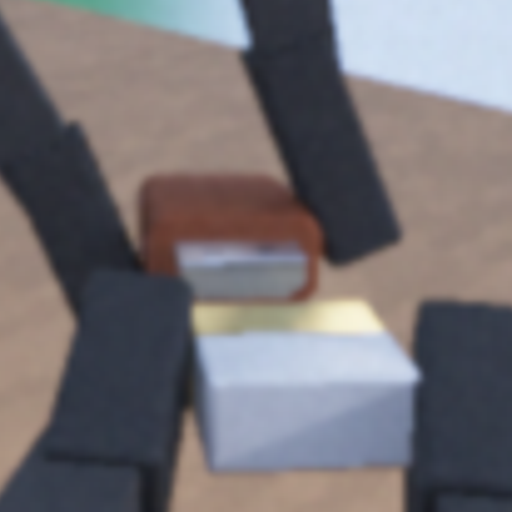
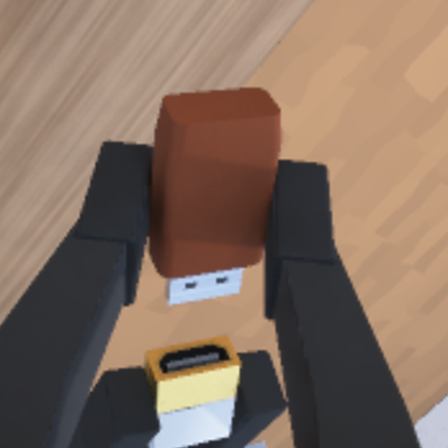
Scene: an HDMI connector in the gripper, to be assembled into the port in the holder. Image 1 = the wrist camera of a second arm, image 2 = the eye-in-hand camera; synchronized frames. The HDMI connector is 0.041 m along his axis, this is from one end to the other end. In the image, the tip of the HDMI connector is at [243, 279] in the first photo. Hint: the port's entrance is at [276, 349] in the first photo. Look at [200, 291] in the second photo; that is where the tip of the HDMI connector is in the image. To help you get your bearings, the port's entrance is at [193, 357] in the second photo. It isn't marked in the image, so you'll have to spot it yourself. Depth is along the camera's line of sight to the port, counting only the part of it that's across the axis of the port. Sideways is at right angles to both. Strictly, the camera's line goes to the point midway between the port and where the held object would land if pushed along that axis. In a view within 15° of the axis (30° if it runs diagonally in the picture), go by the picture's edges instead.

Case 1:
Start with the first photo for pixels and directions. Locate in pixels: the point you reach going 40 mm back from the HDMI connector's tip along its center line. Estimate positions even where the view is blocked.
[209, 209]
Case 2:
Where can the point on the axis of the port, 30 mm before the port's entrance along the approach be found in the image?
[241, 279]
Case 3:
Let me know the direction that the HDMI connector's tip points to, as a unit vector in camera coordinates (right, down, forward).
[0.15, 0.31, -0.94]
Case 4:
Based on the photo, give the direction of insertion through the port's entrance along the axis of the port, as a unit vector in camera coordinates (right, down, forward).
[0.16, 0.31, -0.94]
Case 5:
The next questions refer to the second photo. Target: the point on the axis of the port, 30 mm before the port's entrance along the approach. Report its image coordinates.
[205, 246]
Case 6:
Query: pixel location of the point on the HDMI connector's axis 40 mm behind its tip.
[221, 109]
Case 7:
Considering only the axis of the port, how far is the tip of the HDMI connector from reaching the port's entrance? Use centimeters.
2.07 cm
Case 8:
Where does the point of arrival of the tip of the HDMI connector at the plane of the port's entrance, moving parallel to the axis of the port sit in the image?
[192, 365]
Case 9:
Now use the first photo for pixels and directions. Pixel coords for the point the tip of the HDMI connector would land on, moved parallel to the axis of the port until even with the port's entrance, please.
[268, 328]
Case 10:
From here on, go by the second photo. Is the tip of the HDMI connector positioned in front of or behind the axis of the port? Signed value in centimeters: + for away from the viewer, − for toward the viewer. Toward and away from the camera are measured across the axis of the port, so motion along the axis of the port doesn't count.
-0.23
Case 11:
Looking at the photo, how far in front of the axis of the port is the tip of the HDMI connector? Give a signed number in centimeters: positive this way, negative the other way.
0.23
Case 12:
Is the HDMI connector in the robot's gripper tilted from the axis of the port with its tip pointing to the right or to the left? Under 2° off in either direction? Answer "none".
none
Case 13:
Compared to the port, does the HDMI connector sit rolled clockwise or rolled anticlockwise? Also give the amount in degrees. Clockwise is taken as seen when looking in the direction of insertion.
0°
